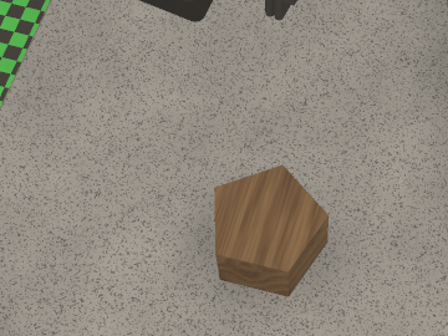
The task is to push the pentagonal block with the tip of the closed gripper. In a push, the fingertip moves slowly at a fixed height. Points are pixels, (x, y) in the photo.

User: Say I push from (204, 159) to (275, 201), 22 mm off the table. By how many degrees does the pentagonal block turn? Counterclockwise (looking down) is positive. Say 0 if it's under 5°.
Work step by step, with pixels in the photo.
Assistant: In the photo, it goes mostly right.
The center of mass is at (266, 231).
The push's line passes above the center of mass.
Pushing right, above the center of mass, turns it clockwise.
Answer: -25
